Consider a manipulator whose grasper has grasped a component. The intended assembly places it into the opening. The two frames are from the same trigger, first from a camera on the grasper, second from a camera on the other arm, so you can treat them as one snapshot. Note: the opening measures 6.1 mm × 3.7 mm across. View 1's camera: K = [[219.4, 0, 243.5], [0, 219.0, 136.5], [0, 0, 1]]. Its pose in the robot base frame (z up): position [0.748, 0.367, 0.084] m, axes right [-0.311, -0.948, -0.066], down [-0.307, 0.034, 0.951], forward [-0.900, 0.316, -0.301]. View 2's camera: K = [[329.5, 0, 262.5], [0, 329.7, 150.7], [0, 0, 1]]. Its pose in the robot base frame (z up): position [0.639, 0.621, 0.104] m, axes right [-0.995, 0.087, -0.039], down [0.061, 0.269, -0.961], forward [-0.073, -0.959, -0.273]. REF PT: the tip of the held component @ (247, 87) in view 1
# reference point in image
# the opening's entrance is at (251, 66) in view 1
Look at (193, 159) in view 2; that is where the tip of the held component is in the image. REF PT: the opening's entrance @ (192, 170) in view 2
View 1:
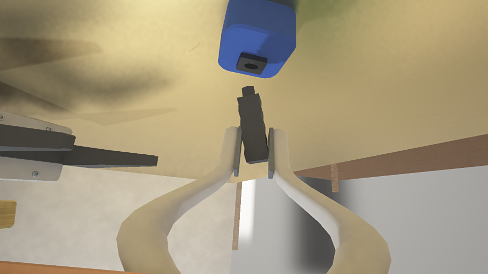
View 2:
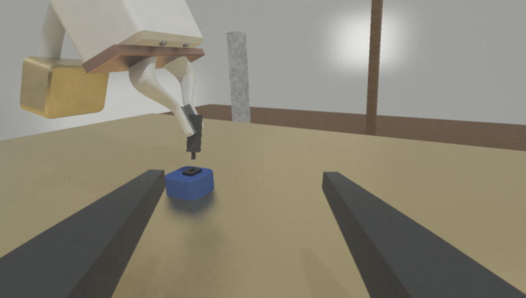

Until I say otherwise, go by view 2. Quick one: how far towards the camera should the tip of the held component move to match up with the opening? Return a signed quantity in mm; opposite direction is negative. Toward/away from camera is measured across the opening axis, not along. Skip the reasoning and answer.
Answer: -1.9

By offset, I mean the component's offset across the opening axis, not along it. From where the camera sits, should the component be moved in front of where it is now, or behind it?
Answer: behind

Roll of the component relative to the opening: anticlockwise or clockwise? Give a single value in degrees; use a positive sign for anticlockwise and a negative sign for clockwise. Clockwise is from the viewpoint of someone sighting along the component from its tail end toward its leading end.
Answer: 27

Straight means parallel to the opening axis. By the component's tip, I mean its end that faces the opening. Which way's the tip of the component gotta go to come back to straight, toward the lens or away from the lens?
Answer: Away

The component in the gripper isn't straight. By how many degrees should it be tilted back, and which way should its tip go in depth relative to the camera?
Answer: 8°, tip away from the camera

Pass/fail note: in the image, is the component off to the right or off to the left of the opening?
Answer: Off to the right

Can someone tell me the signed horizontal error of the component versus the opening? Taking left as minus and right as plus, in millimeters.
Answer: +1.7 mm

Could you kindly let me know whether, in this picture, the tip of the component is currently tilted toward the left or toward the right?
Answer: The tip is tilted toward the left.

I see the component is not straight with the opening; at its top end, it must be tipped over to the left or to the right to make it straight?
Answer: It must be tipped to the left.

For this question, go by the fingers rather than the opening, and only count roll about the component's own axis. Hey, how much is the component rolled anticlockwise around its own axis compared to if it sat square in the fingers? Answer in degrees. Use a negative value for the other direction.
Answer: 10

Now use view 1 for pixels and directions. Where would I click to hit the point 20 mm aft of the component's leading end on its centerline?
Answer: (254, 133)

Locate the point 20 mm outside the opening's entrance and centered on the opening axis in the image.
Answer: (248, 109)

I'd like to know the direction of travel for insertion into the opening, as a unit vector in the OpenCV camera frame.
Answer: [0.07, -0.95, 0.30]

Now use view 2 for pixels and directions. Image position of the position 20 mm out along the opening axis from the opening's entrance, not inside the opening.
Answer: (189, 143)

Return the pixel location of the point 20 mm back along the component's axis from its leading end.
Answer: (194, 131)

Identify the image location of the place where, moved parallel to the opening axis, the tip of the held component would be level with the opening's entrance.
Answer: (194, 170)

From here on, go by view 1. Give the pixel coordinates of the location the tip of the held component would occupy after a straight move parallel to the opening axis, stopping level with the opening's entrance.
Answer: (248, 69)

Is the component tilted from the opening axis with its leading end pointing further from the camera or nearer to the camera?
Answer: nearer

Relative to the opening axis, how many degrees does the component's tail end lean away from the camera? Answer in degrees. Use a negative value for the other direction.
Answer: 3
